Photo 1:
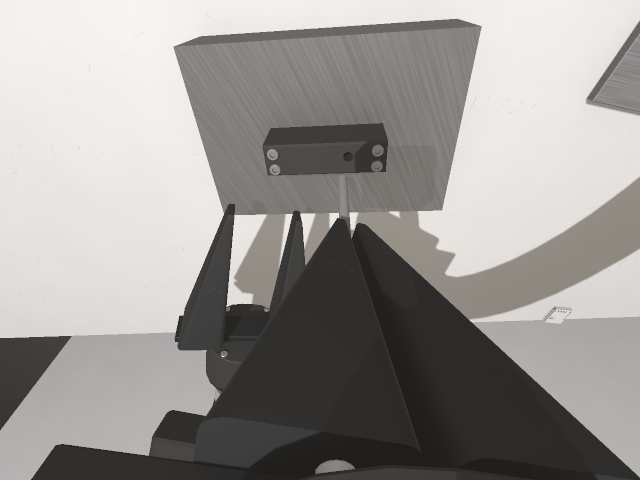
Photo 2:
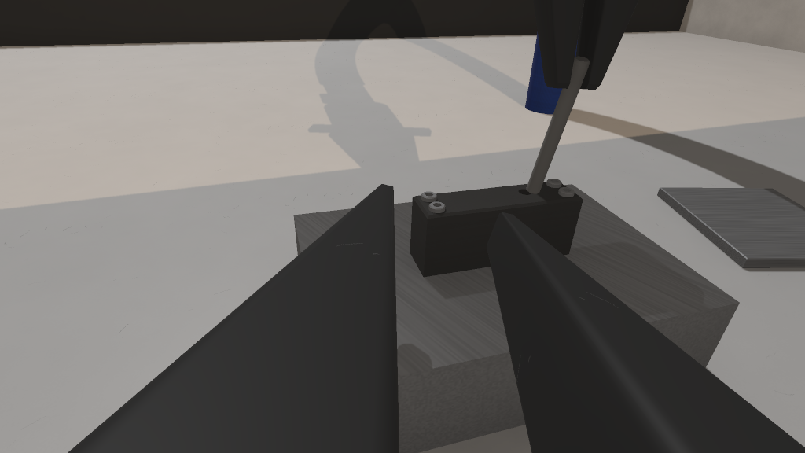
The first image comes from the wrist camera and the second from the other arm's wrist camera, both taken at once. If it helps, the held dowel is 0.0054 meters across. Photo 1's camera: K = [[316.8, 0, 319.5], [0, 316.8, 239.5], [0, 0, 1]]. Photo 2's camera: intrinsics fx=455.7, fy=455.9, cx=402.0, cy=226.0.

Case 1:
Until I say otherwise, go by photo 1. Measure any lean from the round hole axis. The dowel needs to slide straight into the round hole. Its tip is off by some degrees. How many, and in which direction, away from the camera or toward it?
11 degrees, toward the camera.
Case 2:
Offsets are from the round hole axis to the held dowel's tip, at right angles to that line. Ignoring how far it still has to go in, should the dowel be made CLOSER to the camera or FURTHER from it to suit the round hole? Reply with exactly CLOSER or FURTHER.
CLOSER
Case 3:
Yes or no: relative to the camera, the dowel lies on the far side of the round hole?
Yes
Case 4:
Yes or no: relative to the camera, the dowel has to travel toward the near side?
Yes
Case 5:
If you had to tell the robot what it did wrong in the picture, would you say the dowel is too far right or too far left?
I'd say it's too far left.
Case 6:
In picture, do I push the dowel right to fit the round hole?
Yes
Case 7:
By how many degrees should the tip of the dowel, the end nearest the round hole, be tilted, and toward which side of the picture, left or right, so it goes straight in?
2° to the right
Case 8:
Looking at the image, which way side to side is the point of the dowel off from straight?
Left
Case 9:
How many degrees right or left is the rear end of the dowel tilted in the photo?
2° right.
